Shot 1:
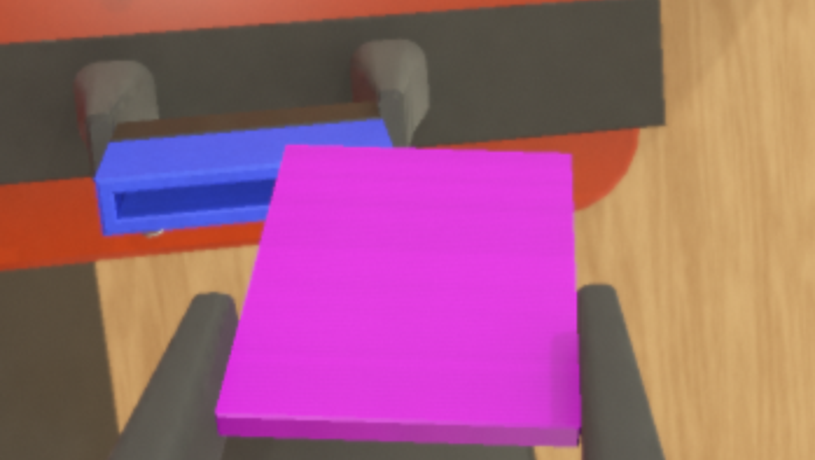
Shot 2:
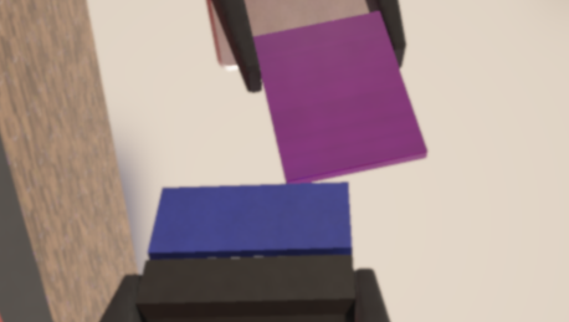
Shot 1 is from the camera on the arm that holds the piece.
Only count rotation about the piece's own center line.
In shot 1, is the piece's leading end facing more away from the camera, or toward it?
away
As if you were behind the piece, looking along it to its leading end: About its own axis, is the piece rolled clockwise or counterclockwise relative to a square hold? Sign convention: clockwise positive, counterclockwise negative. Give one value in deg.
4
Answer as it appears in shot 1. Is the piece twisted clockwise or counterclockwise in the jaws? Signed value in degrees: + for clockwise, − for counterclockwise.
4
